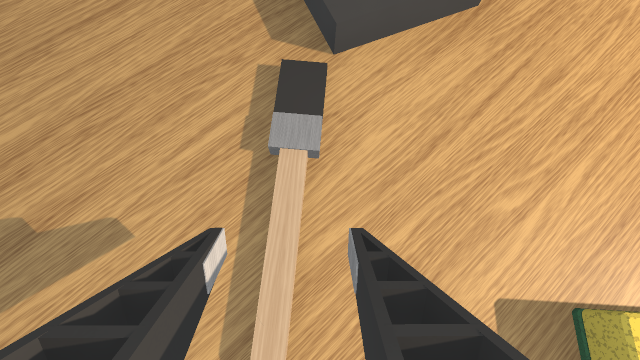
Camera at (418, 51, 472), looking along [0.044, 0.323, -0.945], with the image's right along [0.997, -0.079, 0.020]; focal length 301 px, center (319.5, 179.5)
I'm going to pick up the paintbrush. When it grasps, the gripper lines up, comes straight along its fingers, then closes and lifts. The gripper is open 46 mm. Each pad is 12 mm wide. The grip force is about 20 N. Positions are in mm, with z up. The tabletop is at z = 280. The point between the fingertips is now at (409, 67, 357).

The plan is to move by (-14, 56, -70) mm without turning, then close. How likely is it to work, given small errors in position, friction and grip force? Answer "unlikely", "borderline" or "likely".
borderline

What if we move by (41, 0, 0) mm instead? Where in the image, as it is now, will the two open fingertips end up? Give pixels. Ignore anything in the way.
(335, 232) and (454, 233)

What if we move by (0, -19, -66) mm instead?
(257, 291) and (339, 291)

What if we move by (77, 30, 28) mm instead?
(438, 119) and (575, 120)

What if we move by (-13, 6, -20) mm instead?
(208, 236) and (312, 236)
